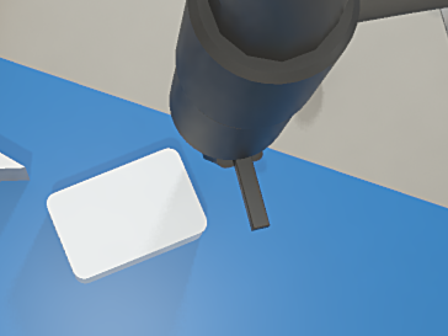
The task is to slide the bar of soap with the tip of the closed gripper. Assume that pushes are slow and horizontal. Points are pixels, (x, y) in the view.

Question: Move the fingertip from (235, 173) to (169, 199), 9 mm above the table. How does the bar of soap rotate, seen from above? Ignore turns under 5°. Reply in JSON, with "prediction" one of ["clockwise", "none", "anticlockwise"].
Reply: {"prediction": "none"}

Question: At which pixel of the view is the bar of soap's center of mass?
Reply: (126, 217)
